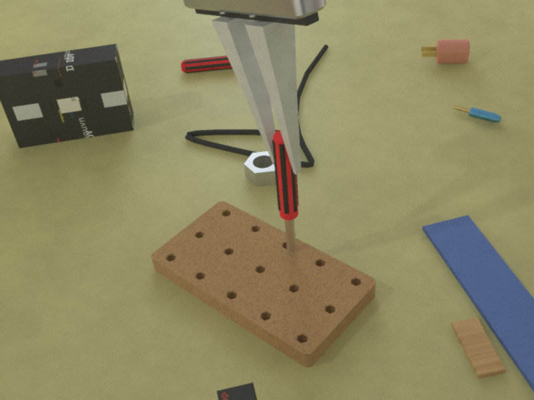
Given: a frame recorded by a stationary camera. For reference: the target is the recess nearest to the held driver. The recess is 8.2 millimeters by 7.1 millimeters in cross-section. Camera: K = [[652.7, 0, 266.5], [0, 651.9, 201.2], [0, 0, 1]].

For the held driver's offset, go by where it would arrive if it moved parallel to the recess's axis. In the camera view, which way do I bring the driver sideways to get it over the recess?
To the left
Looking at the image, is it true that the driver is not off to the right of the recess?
No
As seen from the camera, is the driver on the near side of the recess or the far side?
near
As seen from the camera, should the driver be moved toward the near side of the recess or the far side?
far
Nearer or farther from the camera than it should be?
nearer
